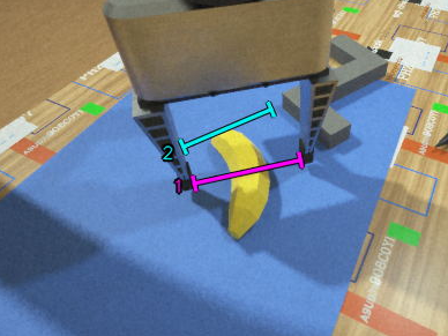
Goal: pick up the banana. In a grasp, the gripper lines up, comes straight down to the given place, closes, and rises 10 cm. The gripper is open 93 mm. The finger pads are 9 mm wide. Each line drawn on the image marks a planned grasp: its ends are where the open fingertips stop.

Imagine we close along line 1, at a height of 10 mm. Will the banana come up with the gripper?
Yes
